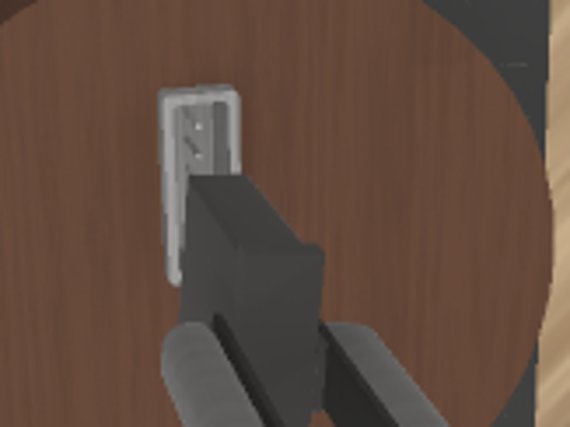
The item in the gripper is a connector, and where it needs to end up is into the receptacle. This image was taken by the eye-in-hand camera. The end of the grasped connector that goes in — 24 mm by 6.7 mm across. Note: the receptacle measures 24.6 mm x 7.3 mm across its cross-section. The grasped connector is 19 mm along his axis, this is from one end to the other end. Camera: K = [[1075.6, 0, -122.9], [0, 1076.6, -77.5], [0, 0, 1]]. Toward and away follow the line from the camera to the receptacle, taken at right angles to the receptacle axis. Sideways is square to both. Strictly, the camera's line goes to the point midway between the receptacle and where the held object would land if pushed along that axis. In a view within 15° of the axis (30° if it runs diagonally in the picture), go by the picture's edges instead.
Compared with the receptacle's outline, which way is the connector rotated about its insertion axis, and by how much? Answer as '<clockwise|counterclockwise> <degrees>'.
clockwise 5
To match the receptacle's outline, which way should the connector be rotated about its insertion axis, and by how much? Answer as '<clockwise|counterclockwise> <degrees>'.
counterclockwise 5
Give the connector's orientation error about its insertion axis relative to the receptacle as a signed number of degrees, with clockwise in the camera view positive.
5°
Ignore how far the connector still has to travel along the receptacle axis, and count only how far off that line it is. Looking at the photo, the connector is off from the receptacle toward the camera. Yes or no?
Yes
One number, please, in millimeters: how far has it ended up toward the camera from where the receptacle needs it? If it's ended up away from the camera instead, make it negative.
+6 mm
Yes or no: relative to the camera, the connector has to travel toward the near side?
No
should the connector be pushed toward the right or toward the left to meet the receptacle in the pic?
toward the right
